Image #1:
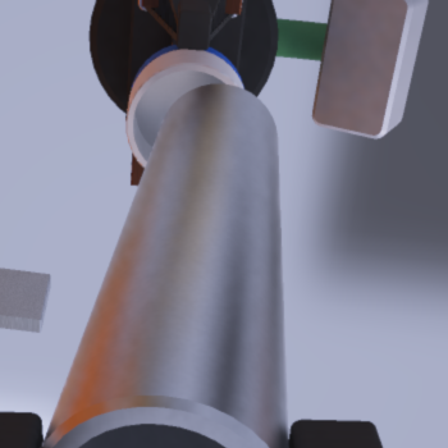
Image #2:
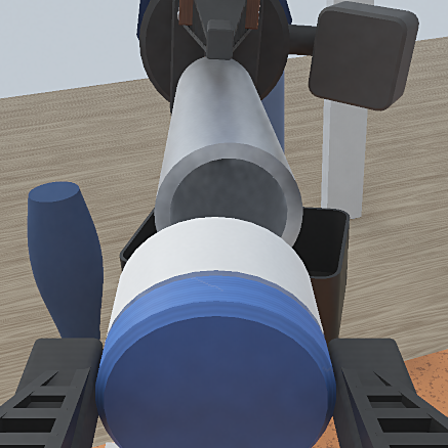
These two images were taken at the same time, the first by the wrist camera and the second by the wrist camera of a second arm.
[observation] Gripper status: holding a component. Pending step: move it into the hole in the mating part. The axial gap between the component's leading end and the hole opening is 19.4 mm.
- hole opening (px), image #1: (188, 127)
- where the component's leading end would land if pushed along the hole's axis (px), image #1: (214, 118)

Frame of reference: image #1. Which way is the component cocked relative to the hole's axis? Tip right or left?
right

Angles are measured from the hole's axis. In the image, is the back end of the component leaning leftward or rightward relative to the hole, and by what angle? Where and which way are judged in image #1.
Leftward, 6°

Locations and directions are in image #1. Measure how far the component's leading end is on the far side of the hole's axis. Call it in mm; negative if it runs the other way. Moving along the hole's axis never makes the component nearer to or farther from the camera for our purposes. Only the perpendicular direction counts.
-1
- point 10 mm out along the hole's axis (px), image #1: (189, 139)
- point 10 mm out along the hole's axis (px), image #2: (214, 270)
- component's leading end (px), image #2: (228, 215)
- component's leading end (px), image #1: (217, 143)
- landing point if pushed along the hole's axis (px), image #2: (231, 270)
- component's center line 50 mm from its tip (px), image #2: (220, 144)
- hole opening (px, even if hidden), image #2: (214, 302)
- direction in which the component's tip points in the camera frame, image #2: [0.01, 0.40, -0.92]
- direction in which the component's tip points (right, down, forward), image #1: [0.12, -0.50, 0.86]

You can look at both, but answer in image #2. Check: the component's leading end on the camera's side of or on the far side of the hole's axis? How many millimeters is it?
camera's side, 6 mm
